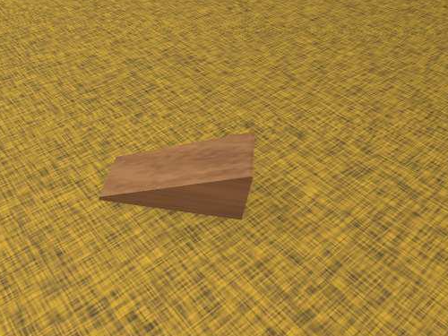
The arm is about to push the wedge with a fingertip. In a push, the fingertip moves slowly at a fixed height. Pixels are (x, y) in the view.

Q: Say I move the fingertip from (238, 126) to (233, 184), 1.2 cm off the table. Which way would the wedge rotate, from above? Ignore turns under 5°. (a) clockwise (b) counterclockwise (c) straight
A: a

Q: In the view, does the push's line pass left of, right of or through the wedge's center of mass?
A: Right of it

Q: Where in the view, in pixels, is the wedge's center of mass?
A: (194, 176)

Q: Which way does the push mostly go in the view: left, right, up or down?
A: down
